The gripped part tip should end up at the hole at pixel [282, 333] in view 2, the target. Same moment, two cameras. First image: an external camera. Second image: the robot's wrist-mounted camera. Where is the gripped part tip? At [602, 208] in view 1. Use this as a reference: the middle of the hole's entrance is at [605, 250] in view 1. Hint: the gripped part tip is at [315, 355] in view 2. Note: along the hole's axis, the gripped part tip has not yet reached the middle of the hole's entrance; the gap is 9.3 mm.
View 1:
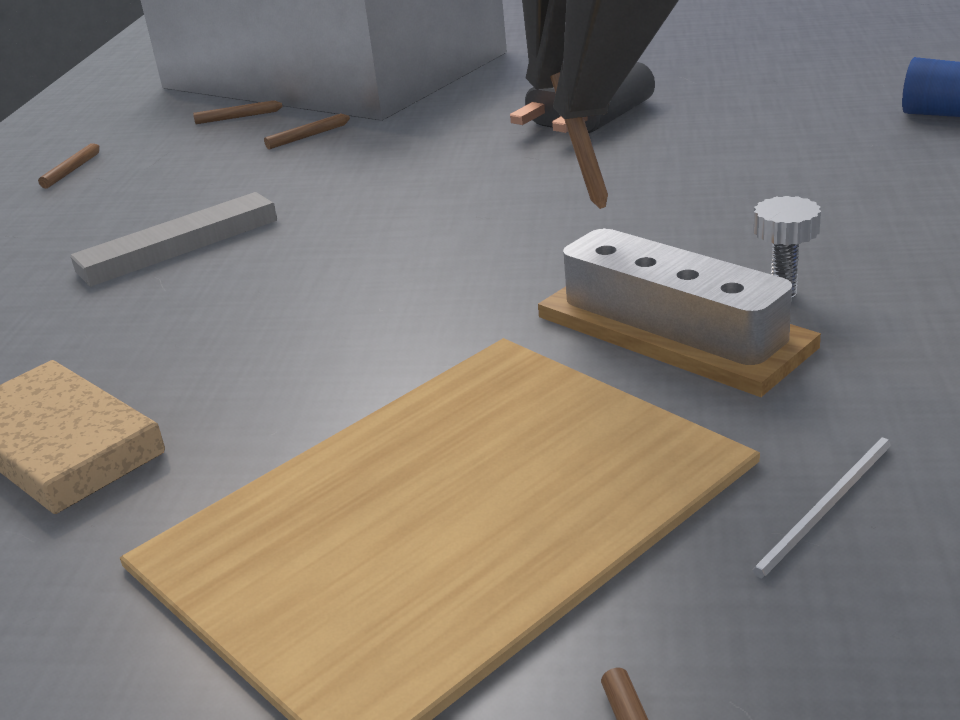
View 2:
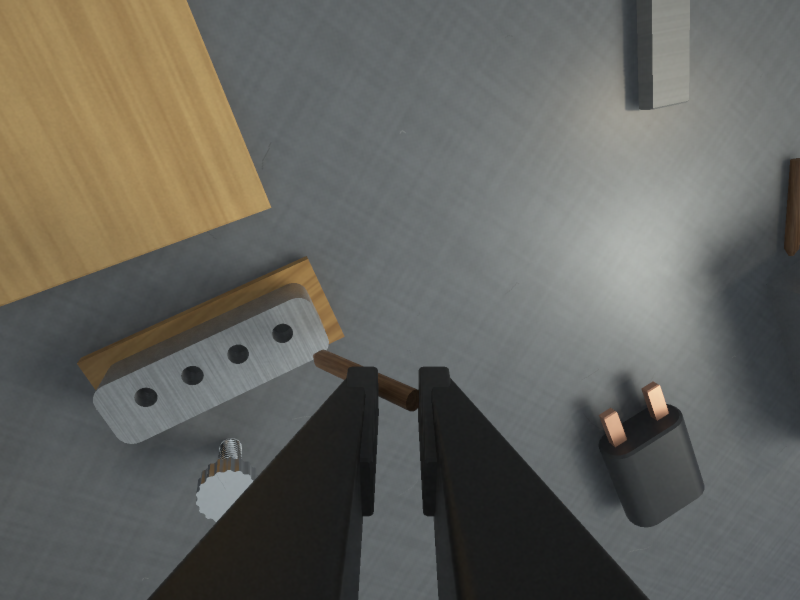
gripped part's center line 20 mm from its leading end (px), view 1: [582, 144]
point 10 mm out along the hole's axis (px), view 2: [284, 345]
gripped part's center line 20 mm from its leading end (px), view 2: [357, 374]
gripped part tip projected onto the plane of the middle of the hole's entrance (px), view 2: [312, 344]
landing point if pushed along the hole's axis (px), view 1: [604, 235]

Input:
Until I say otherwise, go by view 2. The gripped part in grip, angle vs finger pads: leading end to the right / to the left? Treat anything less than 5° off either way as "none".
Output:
left

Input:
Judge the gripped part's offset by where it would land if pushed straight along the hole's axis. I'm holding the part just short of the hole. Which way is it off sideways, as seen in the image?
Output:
Right.

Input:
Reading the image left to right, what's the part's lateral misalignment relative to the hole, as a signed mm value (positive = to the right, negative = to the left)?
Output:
+7.9 mm

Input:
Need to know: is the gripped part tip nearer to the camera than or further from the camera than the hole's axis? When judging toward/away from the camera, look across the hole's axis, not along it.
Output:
further

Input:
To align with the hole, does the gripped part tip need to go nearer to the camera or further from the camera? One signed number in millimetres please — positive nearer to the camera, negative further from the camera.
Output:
5.9

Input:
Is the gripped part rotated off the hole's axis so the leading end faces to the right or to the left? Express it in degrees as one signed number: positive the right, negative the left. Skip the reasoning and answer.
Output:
-28

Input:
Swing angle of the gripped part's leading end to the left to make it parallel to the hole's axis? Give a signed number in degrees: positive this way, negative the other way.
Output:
-28
